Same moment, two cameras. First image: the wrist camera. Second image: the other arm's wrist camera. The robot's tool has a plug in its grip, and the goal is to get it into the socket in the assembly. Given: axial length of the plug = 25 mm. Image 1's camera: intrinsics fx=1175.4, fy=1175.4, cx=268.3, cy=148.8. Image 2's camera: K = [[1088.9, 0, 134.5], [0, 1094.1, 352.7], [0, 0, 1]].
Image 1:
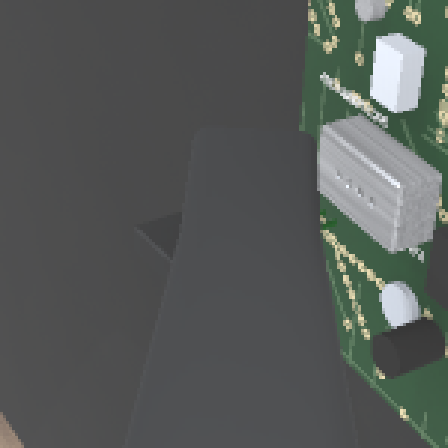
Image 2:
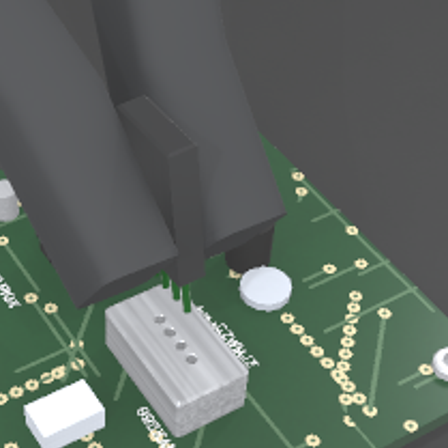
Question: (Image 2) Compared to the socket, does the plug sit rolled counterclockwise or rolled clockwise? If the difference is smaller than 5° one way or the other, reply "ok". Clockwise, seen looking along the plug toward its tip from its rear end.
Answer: ok

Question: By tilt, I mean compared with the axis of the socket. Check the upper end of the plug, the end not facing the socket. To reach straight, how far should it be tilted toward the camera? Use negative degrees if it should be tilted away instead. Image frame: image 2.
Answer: 3°

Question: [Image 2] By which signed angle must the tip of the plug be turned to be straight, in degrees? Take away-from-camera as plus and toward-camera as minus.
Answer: +3°

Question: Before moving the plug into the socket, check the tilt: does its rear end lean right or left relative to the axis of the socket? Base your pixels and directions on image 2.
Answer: Left

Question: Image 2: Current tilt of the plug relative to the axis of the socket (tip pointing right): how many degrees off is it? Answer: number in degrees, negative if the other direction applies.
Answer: 5

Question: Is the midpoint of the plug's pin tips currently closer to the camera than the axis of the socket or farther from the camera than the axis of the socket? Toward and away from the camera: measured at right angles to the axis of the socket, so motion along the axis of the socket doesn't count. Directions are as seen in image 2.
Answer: Farther

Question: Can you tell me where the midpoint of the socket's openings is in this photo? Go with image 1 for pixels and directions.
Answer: (354, 188)

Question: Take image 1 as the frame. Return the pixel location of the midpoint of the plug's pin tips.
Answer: (316, 208)

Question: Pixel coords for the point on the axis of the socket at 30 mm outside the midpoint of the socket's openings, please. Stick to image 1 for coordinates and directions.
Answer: (157, 248)

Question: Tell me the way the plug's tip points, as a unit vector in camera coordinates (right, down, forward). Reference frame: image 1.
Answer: [0.78, -0.23, 0.58]

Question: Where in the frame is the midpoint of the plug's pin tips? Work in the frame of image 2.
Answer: (171, 292)

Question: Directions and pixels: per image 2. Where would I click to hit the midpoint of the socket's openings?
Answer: (175, 338)

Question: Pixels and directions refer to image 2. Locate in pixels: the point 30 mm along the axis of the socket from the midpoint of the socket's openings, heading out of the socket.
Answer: (183, 155)

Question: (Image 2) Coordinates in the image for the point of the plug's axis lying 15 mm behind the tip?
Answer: (162, 196)

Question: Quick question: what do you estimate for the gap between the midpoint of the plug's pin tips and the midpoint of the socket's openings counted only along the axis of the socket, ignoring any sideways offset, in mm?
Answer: 7.3

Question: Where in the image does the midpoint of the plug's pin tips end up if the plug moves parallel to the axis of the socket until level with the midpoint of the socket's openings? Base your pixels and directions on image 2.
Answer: (169, 330)

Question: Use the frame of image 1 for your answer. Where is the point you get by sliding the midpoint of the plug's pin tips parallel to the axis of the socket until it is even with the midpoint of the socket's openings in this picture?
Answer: (361, 194)
